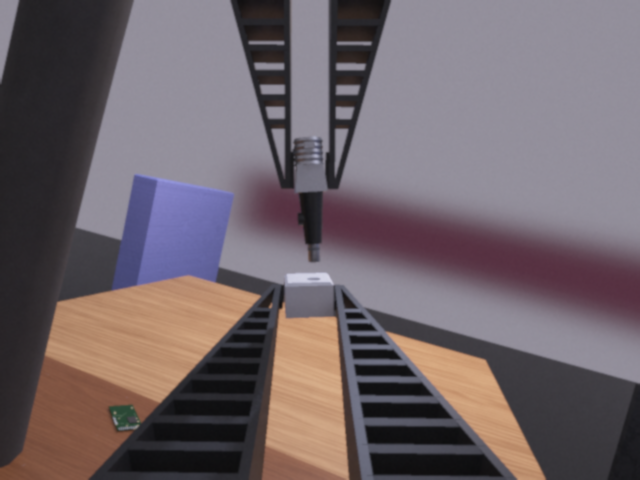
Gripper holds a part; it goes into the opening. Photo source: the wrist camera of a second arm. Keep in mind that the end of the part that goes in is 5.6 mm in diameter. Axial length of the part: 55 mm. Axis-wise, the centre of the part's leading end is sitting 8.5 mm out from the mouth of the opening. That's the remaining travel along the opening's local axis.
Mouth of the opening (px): (313, 278)
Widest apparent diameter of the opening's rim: 14 px
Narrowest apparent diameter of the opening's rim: 3 px
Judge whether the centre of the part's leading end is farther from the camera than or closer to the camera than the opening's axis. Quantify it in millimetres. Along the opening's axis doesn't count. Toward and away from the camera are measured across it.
1.7 mm closer
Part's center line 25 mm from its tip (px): (311, 206)
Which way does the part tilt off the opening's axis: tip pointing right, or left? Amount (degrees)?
2.9° right
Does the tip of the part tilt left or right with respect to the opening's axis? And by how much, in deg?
2.9° right
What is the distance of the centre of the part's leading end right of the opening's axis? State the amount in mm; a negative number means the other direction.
0.3
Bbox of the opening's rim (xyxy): [307, 277, 320, 280]
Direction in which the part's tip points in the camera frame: [0.06, 1.00, 0.08]
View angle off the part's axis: 82.9°
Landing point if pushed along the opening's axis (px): (314, 279)
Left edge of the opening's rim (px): (307, 278)
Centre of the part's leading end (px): (314, 261)
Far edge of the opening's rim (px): (313, 277)
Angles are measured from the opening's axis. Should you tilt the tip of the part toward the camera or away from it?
away
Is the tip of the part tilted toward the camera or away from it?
toward
